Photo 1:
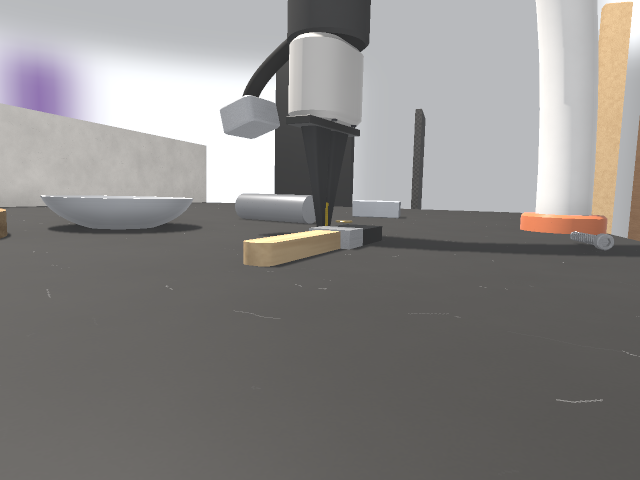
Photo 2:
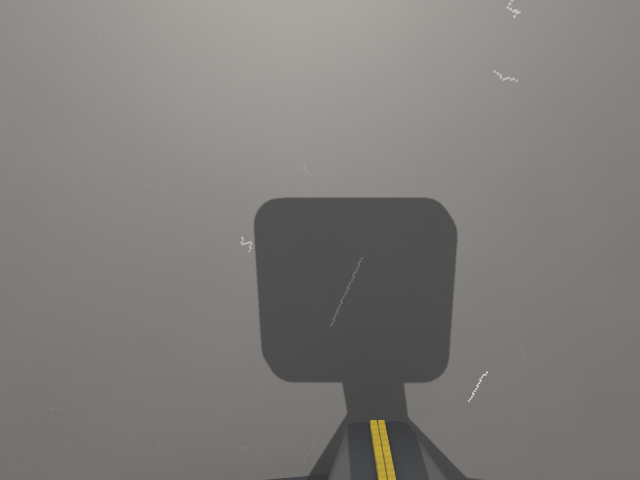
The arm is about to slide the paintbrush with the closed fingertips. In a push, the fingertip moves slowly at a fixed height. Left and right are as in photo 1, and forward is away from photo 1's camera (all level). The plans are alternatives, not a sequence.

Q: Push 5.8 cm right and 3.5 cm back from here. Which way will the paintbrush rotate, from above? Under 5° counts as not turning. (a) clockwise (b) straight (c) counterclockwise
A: a

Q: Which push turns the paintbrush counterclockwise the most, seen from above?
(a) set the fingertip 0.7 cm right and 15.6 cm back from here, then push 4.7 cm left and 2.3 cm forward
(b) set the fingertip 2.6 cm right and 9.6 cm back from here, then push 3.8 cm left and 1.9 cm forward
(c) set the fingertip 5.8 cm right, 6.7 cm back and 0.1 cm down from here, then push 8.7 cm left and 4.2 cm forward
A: (c)

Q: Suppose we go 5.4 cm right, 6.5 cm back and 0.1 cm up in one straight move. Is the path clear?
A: No

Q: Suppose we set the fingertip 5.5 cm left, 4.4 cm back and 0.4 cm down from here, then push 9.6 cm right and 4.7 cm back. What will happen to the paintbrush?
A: It slides, and turns clockwise by about 35° (seen from above).

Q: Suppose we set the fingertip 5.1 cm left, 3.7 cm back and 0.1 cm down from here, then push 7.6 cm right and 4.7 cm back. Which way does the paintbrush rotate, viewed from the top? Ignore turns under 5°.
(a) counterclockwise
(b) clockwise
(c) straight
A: b

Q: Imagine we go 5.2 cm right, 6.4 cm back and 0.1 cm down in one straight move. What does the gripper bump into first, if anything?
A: The paintbrush

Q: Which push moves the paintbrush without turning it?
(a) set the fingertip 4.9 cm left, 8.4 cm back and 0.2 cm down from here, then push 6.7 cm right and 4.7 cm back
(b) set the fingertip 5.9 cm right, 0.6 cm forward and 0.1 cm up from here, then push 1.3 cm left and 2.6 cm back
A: (b)

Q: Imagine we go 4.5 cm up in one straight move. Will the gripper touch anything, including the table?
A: No.
